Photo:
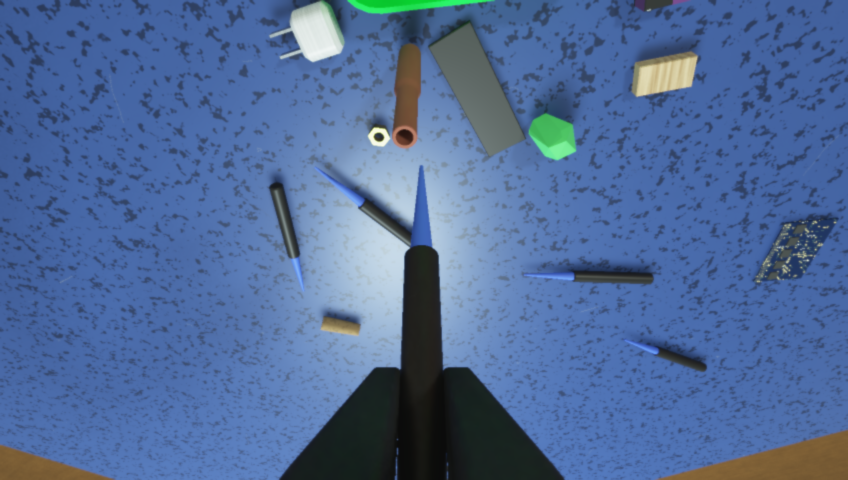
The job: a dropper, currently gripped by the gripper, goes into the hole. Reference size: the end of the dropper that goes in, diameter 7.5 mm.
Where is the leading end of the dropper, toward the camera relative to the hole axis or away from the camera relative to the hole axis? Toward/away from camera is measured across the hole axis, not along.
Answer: Toward
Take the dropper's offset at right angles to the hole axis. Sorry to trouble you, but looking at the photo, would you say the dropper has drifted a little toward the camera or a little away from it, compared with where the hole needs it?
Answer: toward
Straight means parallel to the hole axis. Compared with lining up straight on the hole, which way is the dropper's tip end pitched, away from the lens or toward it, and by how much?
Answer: Toward the lens, 6°
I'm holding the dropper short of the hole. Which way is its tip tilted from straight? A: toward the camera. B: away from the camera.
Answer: A
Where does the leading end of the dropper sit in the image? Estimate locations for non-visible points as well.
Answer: (421, 166)
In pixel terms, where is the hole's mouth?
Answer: (404, 137)
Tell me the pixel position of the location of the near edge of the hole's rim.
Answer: (404, 129)
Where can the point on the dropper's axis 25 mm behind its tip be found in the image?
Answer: (421, 210)
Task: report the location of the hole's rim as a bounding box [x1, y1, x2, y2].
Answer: [395, 129, 413, 145]
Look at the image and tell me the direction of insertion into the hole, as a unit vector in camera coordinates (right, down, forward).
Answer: [0.00, -0.65, 0.76]
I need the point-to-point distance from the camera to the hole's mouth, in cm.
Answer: 19.4 cm
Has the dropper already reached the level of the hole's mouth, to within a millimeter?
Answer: No
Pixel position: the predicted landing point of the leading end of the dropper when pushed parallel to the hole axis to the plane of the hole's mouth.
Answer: (421, 132)
